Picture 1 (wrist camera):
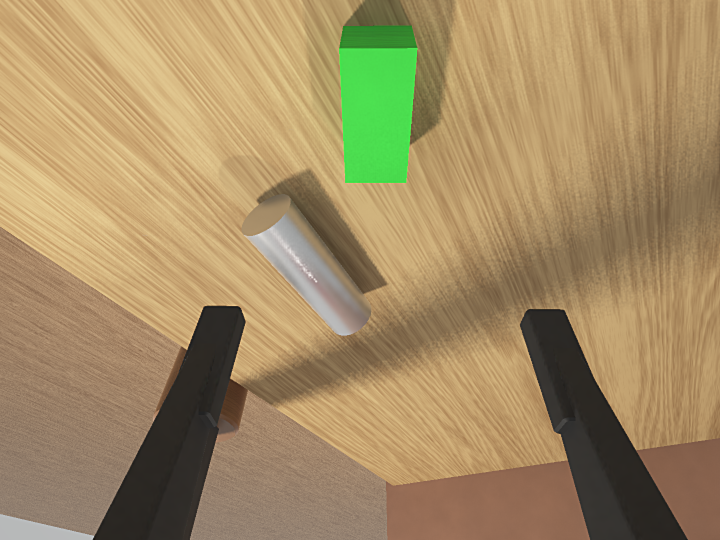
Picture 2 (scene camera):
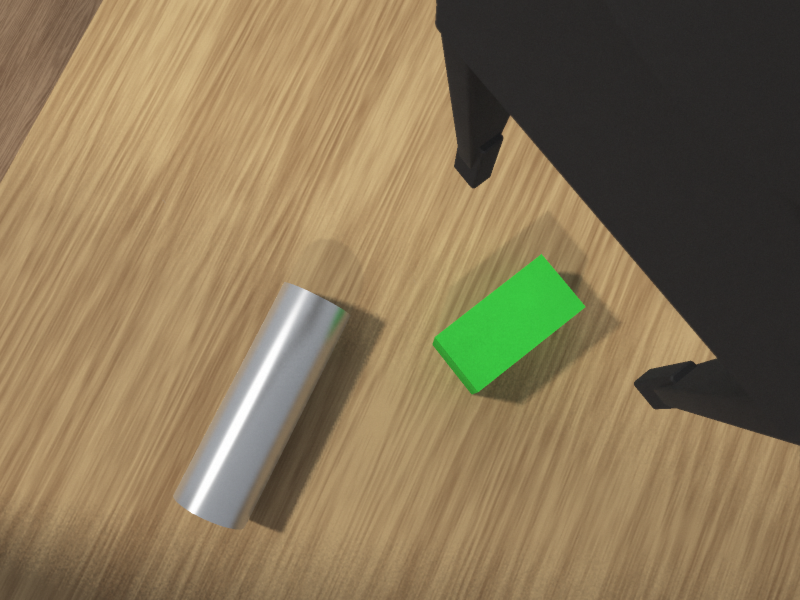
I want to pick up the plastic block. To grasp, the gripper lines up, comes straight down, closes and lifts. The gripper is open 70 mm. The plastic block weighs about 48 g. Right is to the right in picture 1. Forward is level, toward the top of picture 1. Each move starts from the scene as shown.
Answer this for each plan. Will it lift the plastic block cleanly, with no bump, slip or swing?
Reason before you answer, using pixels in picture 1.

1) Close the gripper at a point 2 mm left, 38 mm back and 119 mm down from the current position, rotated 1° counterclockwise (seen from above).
Open fingertips: (305, 181) and (437, 180)
Their height above the table: 14 mm
Way in: clear.
Between the pads: nothing. They close 7 mm to the side of it.
Answer: No

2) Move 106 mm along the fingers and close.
Open fingertips: (298, 124) and (457, 124)
Their height above the table: 27 mm
Way in: clear.
The fingers overlap it by 3 mm from their tips.
Width at the pads: 28 mm
Once gripped, the pads press on it head-on.
Weight: about 48 g
Center of mass: (376, 108), 2 mm horizontally from the middle of where it's gripped
The pads can hold that.
Answer: Yes
